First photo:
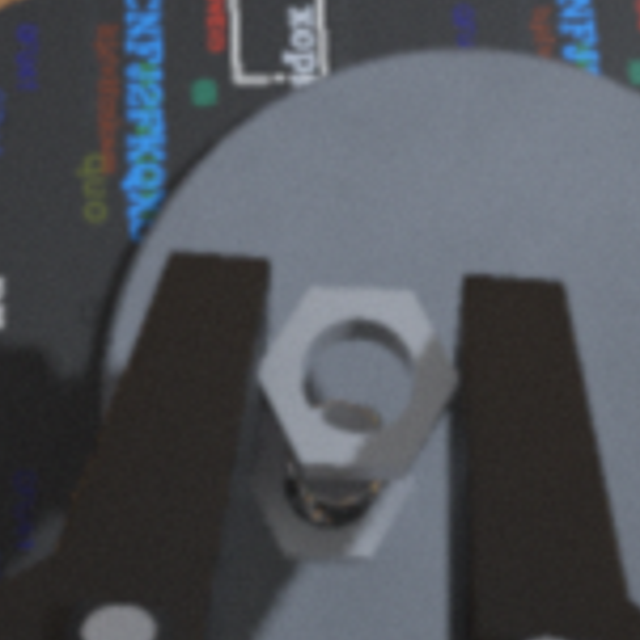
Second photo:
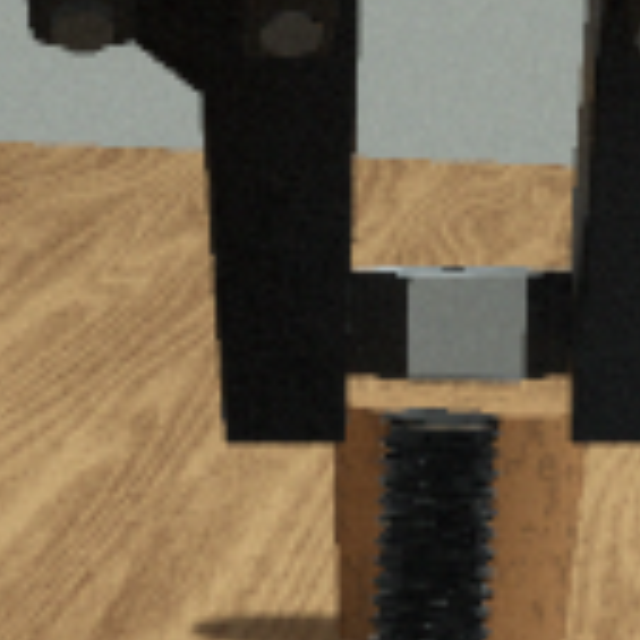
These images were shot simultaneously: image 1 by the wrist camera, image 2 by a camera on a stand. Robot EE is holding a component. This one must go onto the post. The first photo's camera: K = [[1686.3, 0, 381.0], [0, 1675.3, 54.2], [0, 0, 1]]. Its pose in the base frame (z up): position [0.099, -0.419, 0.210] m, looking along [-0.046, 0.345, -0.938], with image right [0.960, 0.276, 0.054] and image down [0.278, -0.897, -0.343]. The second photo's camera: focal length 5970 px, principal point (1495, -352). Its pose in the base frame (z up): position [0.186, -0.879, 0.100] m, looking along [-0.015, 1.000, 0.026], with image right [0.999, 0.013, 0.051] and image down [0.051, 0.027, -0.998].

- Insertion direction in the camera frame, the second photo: [-0.05, 1.00, -0.03]

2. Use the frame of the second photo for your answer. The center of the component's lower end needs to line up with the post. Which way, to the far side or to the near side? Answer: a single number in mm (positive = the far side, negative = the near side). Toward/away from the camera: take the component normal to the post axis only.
-5.2

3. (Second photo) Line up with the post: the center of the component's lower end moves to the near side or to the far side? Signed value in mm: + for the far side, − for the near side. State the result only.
-5.2
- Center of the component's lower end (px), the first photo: (356, 394)
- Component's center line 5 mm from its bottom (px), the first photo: (357, 383)
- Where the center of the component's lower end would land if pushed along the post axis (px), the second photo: (457, 408)
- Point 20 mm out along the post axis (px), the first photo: (344, 423)
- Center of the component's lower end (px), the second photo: (459, 375)

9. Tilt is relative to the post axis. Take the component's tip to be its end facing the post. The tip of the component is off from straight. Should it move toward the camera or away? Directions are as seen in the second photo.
away

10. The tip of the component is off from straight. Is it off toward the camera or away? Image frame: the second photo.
toward
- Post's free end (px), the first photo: (337, 451)
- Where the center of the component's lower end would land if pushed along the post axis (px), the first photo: (355, 398)
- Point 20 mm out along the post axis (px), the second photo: (456, 165)
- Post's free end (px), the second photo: (442, 415)
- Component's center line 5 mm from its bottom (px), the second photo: (460, 313)
